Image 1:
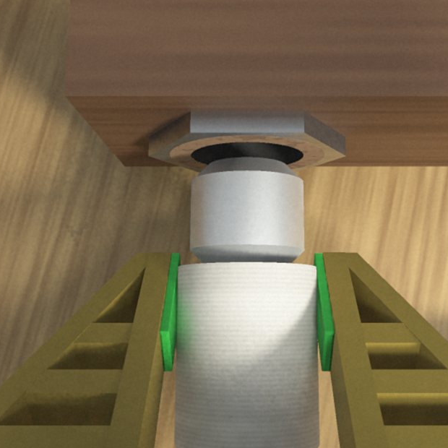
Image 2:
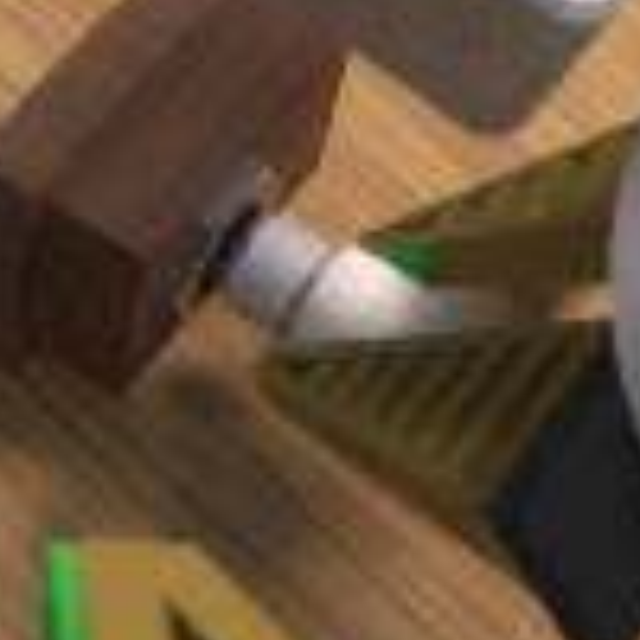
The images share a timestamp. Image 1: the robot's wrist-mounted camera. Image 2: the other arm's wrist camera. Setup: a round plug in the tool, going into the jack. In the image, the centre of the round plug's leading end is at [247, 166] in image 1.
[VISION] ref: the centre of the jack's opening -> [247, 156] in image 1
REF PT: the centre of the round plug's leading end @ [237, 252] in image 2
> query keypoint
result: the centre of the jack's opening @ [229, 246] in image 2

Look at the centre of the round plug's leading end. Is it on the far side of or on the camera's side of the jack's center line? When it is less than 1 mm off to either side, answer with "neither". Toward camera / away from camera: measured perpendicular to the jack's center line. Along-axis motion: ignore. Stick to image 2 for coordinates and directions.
neither
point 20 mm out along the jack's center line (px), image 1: [247, 301]
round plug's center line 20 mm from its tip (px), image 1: [247, 312]
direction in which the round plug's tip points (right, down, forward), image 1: [0.00, -0.98, 0.20]
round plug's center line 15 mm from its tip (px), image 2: [326, 305]
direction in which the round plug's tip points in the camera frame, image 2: [-0.78, -0.52, 0.36]
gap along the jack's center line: 1.5 mm
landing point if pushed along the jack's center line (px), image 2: [229, 246]
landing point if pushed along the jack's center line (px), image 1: [247, 156]
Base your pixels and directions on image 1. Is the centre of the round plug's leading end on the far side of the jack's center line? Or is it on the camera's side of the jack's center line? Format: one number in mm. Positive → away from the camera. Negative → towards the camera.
0.0
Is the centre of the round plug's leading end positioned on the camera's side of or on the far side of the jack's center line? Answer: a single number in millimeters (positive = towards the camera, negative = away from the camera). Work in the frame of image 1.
0.0
